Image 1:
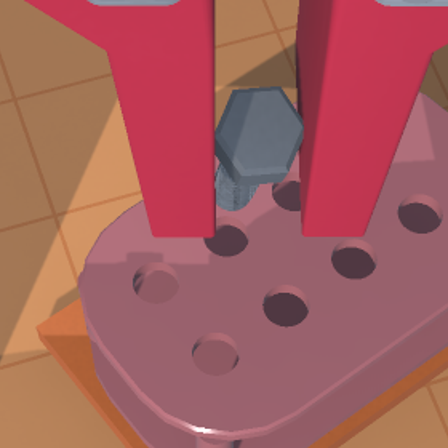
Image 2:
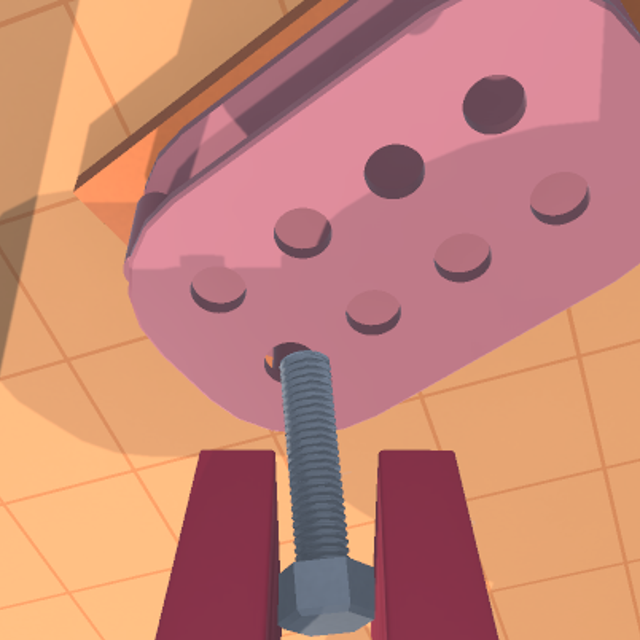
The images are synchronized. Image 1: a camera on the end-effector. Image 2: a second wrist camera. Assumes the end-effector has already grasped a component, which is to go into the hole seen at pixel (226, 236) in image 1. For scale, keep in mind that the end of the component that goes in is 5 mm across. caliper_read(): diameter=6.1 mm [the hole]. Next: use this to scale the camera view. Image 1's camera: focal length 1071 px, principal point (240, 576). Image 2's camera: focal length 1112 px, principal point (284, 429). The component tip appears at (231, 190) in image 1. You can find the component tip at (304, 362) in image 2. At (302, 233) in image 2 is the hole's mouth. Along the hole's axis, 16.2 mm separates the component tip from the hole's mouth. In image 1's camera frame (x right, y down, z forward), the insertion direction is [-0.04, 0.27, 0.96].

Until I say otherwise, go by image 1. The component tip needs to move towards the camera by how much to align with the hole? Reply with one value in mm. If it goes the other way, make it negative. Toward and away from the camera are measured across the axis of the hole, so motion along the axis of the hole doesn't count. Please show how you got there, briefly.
Image 1: tip at (231, 190), hole at (226, 236)
Image 2: tip at (304, 362), hole at (302, 233)
Let g be the gap along the axis, d the offset away from image 1's camera, and s the offset to the right in image 1
s ≈ 0.4 mm
In image 1 it looks 5.2 mm out along the axis: 0.55 g + 0.84 d = 5.2
In image 2 it looks 12.2 mm out along the axis: 0.52 g - 0.85 d + 0.04 s = 12.2
Solving: g = 16.2 mm, d = -4.4 mm
Final answer: -4.4

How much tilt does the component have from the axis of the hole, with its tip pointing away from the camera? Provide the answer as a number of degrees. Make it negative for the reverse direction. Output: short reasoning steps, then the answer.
If it were straight, the component would be seen about 35° from end-on
It's seen about 13° from end-on
Its back end leans 35 - 13 = 22° closer to the camera, so its tip points farther from the camera
Final answer: 22

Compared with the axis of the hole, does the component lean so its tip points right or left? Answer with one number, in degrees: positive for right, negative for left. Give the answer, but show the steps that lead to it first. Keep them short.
Tip at (231, 190)
20 mm back along its center line: (253, 146)
If it were straight, that would be at (237, 66)
The difference has a component of 19.5 px right
At about 10.09 px/mm, that's 19.5 / 10.09 = 1.9 mm
Its back end leans asin(1.9 / 20) = 5° that way, so its tip points left
Final answer: -5

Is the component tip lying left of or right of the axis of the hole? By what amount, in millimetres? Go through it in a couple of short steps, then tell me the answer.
Tip at (231, 190), hole at (226, 236)
Gap along the axis ≈ 16.2 mm
Pushed straight in, it lands at (227, 265)
Its miss has a component of 2.8 px right
Scale that way ≈ 7.56 px/mm
Offset = 2.8 / 7.56 = 0.4 mm
Final answer: 0.4 mm right
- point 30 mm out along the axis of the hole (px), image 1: (233, 74)
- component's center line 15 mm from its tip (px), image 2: (317, 507)
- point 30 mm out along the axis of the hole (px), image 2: (302, 422)
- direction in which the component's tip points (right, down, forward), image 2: [-0.07, -0.90, 0.43]
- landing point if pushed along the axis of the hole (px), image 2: (304, 269)

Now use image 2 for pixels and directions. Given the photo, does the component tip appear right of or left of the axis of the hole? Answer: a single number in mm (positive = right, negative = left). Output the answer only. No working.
0.2

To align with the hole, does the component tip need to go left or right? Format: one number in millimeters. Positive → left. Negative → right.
0.2

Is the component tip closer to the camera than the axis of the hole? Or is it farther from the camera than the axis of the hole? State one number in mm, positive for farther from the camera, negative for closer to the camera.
4.4

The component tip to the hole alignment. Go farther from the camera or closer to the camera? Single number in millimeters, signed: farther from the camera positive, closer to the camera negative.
-4.4
